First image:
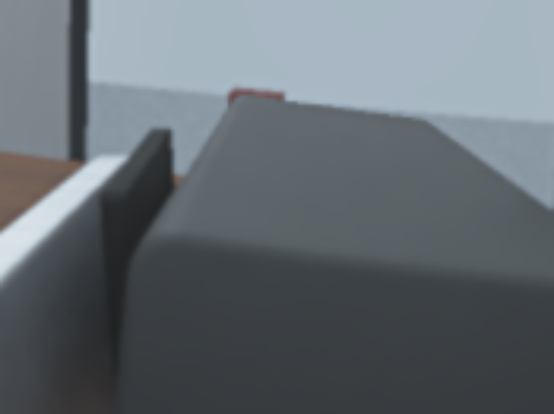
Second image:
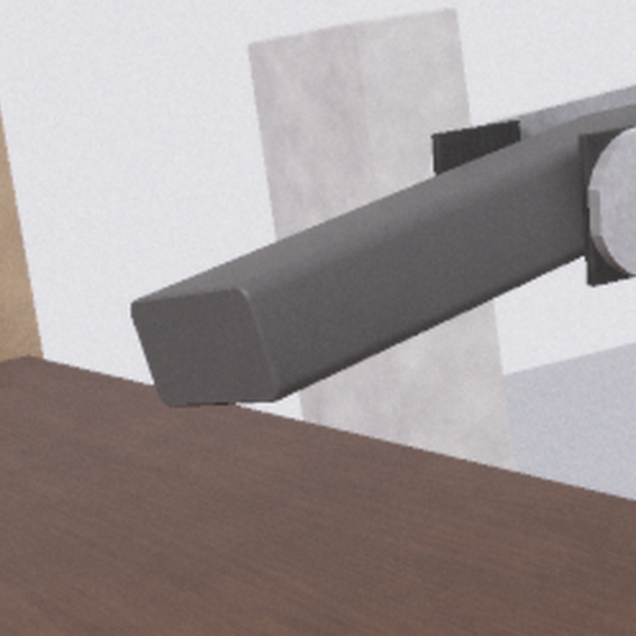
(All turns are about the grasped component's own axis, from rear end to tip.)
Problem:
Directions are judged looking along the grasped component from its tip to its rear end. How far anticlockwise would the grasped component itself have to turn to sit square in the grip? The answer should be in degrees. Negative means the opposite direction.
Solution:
-8
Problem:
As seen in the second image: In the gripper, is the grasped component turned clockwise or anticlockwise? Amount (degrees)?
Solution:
8° anticlockwise
